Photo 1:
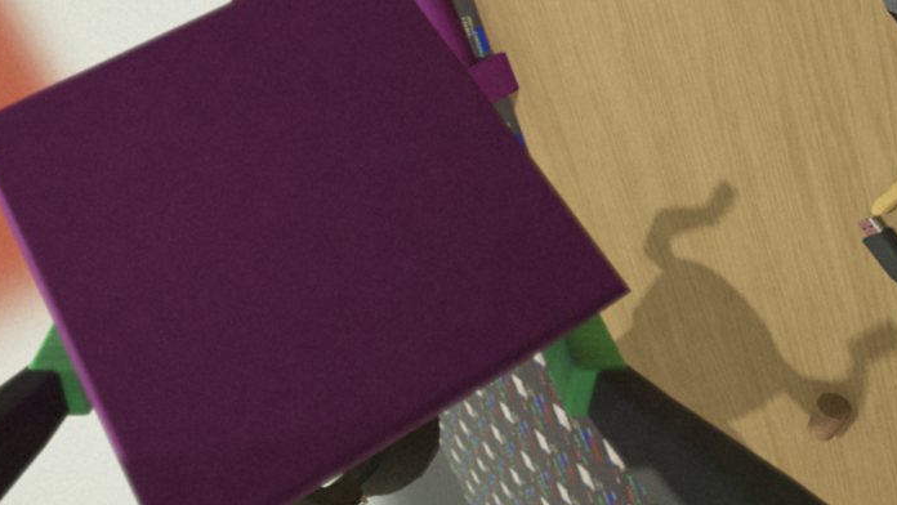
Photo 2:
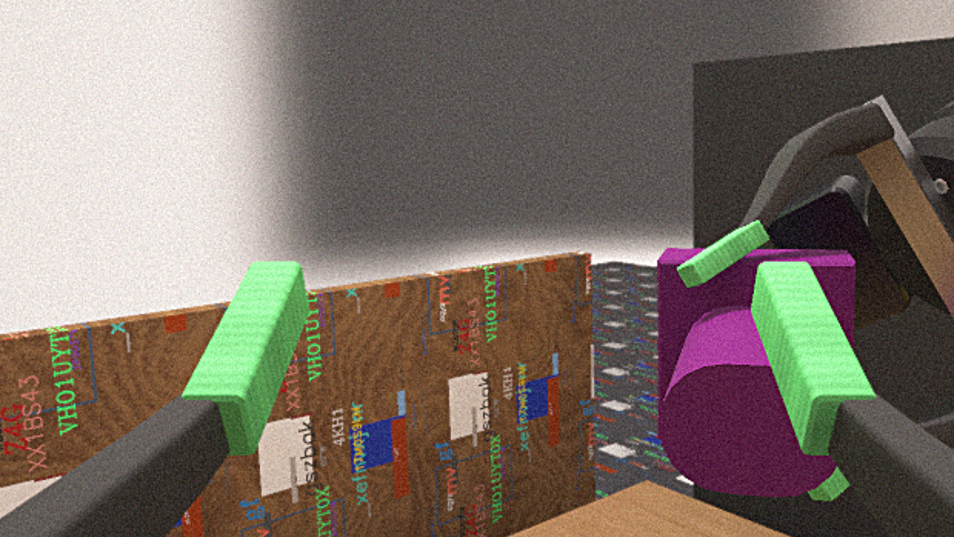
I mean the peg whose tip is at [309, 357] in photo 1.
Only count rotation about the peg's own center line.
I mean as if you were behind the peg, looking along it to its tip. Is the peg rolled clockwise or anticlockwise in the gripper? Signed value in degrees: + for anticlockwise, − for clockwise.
30
